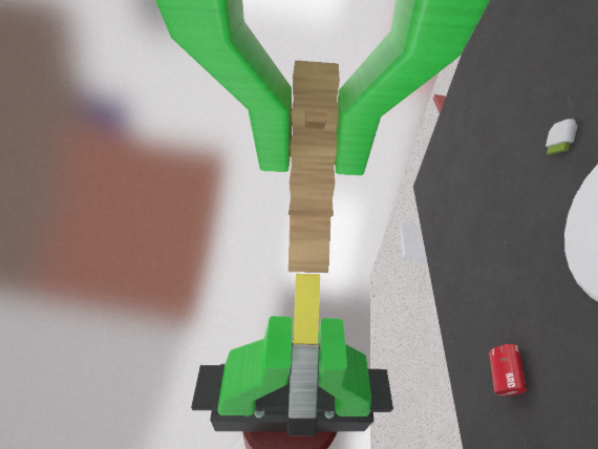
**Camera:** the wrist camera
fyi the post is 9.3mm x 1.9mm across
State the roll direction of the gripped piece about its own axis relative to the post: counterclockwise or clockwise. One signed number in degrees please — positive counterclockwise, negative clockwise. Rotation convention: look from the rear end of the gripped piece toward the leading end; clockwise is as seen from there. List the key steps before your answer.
Across its leading end, its midline runs from [288, 270] to [328, 271]
Matched to the post, that would run from [288, 270] to [328, 271]
So it's rolled about 0°
=> 0
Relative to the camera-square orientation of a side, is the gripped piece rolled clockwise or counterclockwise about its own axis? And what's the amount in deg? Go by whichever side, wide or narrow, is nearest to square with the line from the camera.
counterclockwise, 3 degrees
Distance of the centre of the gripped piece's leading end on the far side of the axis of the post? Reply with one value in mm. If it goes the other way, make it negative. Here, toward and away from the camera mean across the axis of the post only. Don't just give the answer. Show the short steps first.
Leading end at [308, 271], post at [308, 274]
Gap along the axis ≈ 3.2 mm
Pushed straight on, it lands at [307, 280]
Its miss has a component of 6.1 px to the near side
Scale that way ≈ 0.53 px/mm
Offset = 6.1 / 0.53 = 11.5 mm
=> -11.5
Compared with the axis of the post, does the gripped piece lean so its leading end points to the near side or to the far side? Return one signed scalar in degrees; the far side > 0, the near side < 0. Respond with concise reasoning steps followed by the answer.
If it were straight, the gripped piece would be seen about 80° from end-on
It's seen about 80° from end-on
Its rear end leans 80 - 80 = 0°
=> 0
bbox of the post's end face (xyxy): [295, 273, 320, 274]
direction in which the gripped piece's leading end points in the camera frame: [-0.04, 1.00, 0.09]
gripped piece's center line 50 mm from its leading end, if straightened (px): [313, 122]
